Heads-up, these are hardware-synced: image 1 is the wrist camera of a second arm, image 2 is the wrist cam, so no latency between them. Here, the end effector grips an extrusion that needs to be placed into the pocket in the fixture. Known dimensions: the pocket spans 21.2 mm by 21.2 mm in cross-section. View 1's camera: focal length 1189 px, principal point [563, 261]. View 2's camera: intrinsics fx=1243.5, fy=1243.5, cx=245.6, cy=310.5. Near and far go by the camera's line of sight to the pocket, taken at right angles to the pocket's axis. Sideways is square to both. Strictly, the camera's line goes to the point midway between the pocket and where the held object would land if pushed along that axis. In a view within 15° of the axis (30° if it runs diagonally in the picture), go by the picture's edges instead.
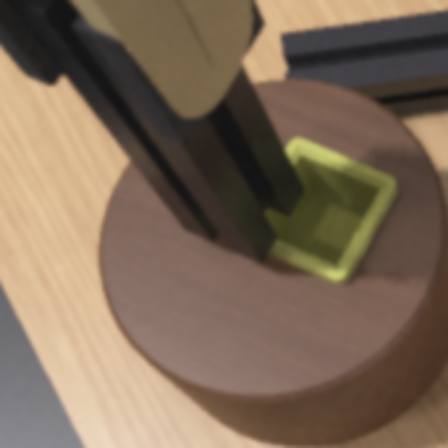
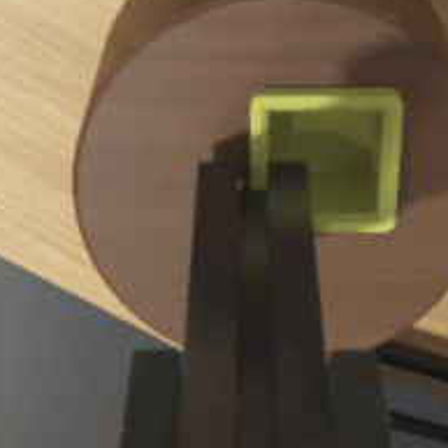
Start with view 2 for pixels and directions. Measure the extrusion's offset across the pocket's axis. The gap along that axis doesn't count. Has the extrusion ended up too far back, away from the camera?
Yes
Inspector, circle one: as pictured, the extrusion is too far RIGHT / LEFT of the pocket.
Left
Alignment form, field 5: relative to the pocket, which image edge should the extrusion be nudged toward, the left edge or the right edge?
Right edge
